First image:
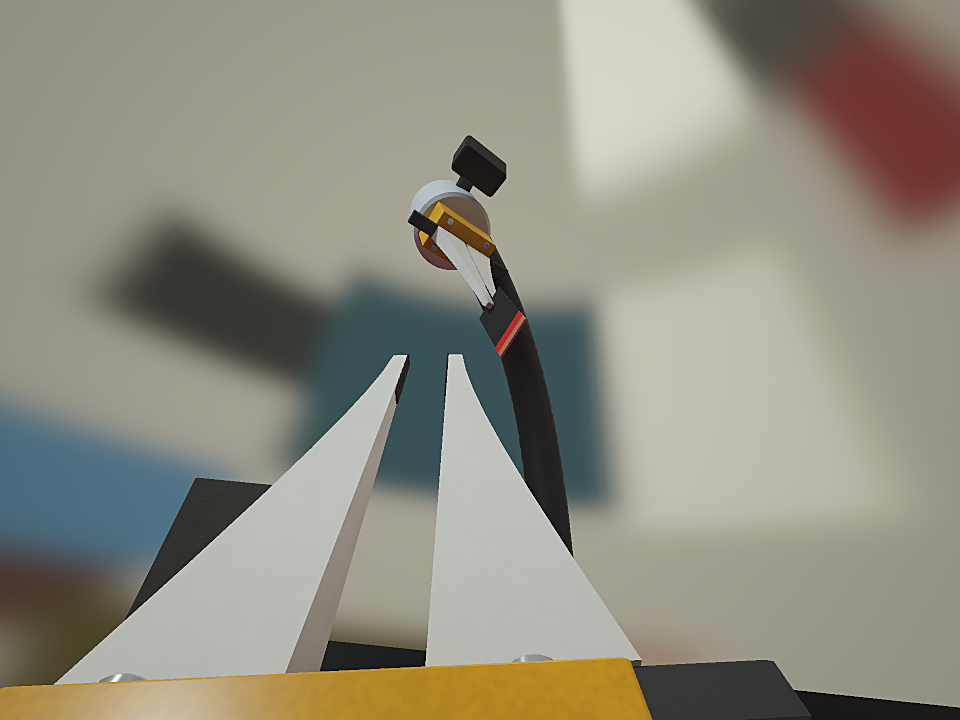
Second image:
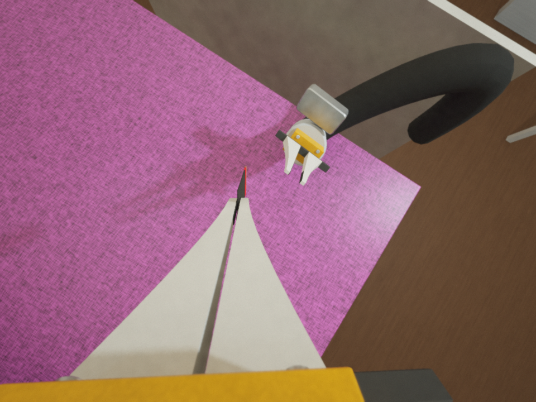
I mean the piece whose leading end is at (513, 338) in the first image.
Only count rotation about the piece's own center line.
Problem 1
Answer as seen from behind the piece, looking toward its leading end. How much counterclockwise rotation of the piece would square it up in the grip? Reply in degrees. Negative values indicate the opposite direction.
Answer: 3
